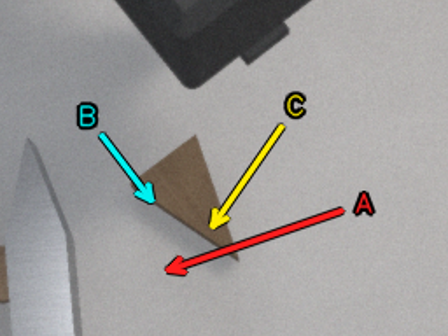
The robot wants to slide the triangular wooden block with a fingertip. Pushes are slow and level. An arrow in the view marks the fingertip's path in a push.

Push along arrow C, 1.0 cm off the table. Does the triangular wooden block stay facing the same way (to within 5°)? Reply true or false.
false

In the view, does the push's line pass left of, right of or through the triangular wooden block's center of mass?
Right of it

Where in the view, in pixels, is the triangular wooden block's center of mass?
[189, 195]

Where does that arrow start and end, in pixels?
From [281, 126] to [213, 225]
